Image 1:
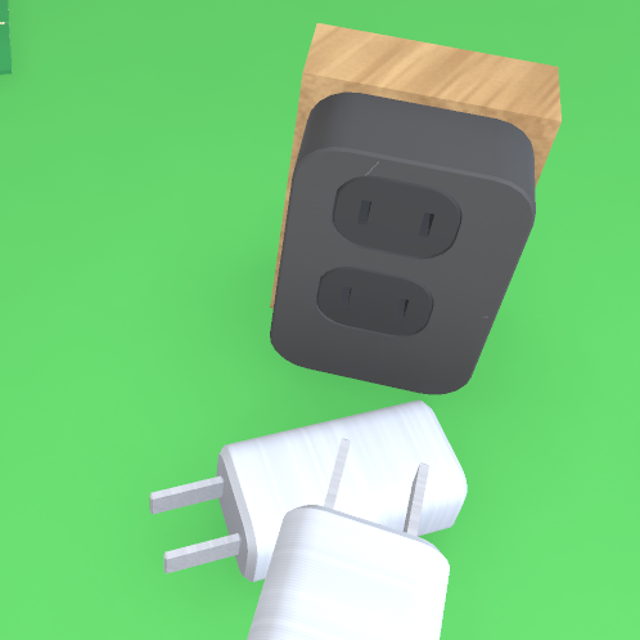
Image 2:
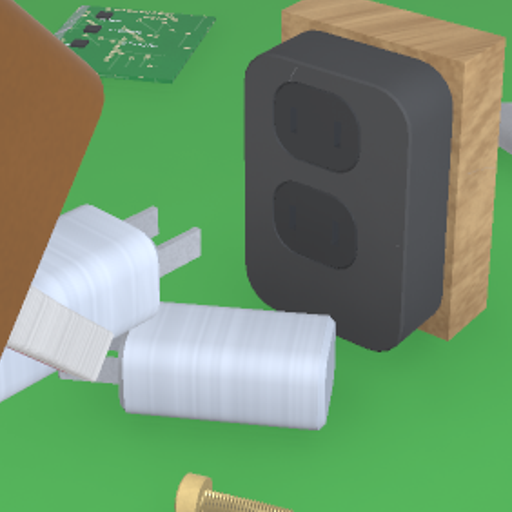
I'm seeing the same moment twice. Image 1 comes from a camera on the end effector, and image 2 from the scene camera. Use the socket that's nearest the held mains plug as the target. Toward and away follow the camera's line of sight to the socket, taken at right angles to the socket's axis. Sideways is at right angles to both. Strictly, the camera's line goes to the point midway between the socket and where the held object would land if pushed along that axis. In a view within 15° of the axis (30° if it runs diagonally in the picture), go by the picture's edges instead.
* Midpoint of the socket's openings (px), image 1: (395, 218)
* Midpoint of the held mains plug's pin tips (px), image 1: (382, 460)
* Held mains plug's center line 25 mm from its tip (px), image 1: (348, 612)
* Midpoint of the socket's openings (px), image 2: (315, 127)
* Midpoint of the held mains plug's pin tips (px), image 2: (177, 229)
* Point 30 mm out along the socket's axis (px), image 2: (235, 175)
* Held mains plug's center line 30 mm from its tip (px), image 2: (66, 286)
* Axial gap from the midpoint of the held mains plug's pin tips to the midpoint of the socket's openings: 53.5 mm
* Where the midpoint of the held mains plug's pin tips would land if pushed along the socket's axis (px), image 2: (326, 137)
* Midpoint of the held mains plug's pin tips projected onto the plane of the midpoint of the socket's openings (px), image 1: (409, 228)
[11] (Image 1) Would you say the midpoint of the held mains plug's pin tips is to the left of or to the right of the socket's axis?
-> Right
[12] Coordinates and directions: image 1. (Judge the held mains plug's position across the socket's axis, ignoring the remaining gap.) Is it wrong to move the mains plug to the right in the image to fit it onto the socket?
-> Yes
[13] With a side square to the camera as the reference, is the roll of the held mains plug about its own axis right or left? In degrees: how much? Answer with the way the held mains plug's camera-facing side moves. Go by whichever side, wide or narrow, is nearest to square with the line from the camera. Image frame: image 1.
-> Right, 3°
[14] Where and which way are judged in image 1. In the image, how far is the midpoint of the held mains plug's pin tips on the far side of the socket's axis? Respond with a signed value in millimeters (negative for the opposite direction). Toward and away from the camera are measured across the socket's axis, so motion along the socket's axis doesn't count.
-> +2.1
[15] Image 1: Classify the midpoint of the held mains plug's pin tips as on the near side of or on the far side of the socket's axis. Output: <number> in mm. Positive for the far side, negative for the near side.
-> +2.1
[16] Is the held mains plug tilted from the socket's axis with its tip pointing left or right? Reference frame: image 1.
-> Right
